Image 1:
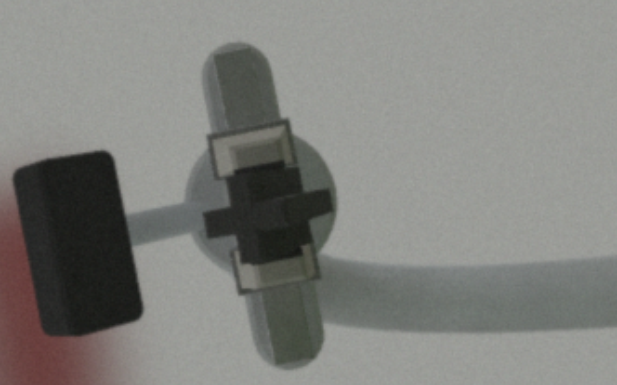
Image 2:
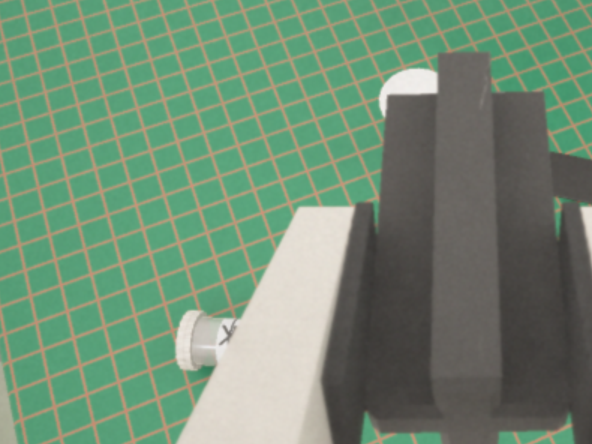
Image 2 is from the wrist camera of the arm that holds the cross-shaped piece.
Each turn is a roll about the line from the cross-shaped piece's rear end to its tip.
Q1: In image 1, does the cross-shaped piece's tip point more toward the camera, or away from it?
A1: Toward
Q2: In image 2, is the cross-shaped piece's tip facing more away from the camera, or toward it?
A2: Away
